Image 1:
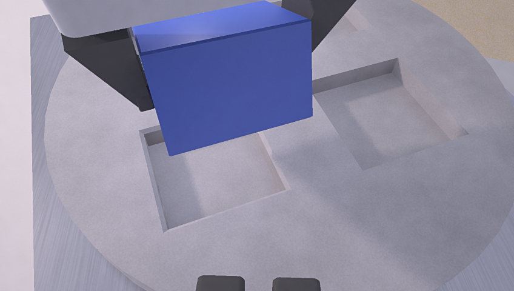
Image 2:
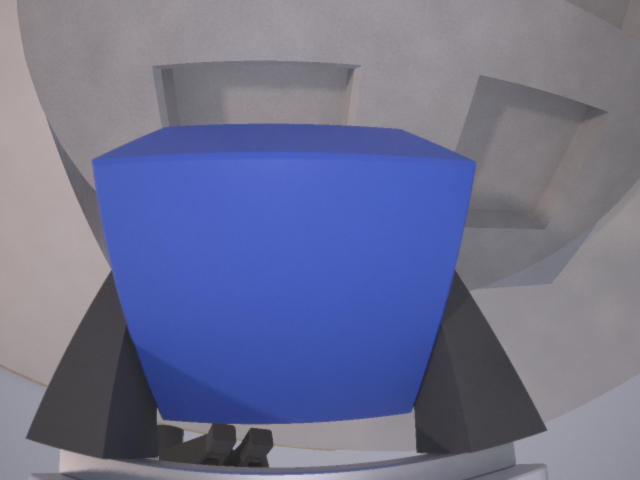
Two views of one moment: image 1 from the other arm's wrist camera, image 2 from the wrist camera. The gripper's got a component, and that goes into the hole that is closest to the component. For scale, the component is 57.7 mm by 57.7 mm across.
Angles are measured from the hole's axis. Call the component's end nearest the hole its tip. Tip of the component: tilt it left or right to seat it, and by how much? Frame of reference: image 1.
Left by 3°
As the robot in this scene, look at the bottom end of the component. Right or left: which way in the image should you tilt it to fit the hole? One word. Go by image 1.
left
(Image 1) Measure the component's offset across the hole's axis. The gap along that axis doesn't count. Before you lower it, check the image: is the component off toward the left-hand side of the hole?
No
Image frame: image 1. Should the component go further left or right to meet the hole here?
left
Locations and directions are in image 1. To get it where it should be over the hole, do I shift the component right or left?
left
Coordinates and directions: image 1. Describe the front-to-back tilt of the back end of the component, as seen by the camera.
Leaning away from the camera
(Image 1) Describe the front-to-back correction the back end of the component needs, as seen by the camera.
Leaning toward the camera
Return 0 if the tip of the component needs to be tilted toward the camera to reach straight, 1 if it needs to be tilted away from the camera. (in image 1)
1
